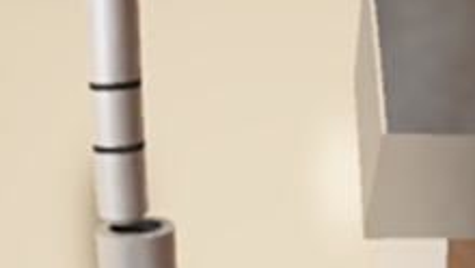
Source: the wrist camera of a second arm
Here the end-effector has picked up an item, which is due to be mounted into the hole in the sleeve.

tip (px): (124, 219)
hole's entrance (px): (135, 226)
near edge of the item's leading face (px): (124, 224)
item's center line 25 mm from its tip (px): (112, 16)
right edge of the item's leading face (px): (141, 217)
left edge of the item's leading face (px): (106, 220)
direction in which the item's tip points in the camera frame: [0.00, 0.91, 0.41]
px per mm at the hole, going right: 7.9
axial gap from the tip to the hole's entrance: 1 mm
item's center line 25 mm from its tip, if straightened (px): (114, 15)
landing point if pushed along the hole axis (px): (124, 229)

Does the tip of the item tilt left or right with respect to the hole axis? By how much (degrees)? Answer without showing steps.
right, 1°

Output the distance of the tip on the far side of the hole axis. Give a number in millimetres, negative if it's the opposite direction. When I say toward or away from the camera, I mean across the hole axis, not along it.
-1
